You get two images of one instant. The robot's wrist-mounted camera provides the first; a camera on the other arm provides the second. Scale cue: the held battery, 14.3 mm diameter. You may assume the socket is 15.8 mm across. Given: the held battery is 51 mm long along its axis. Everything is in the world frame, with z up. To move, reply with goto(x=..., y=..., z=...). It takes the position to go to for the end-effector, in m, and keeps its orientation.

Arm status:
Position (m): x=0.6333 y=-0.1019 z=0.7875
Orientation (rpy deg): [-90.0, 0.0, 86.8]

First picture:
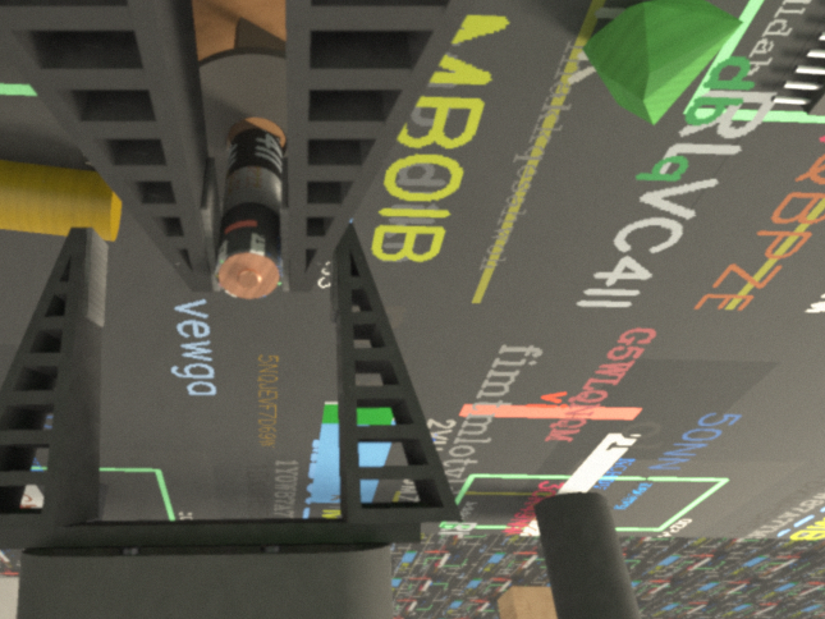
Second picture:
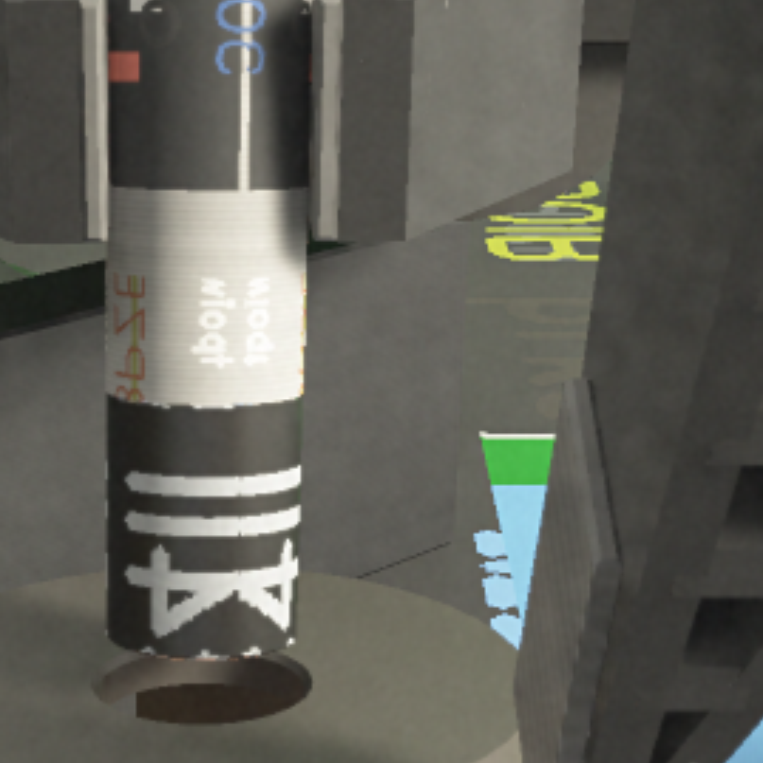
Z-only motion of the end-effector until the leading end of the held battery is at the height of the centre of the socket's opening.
goto(x=0.6333, y=-0.1019, z=0.7841)
